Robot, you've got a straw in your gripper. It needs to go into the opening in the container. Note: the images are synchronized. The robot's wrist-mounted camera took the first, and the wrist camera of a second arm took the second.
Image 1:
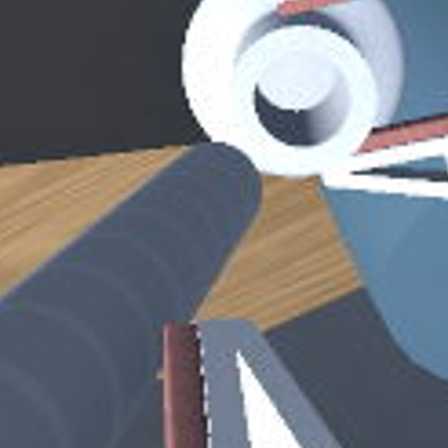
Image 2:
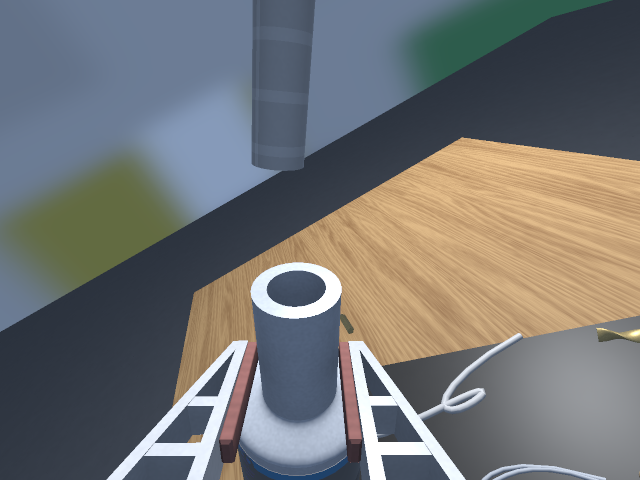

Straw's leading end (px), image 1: [214, 189]
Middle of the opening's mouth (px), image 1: [302, 99]
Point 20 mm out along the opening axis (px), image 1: [308, 126]
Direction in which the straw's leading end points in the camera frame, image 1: [0.20, 0.03, 0.98]
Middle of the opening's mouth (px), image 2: [296, 287]
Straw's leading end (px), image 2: [277, 164]
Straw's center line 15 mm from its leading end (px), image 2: [280, 85]
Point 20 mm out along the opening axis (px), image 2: [293, 198]
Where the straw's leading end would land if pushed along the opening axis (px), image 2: [282, 257]
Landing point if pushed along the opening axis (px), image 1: [220, 150]

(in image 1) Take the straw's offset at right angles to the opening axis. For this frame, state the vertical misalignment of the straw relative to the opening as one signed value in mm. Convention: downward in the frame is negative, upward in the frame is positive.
-6.8 mm

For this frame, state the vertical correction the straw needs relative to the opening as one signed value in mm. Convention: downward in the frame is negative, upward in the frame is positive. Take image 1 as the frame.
+6.8 mm

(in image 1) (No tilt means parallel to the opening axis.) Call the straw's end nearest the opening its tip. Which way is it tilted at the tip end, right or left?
right

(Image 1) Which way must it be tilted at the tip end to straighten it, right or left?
left

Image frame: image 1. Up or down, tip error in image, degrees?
Down 3°

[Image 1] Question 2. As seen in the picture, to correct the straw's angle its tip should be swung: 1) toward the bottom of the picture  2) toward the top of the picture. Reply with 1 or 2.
2

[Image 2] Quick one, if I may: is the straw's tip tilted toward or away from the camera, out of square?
Toward

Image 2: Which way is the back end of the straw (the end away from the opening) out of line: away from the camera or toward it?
Away from the camera
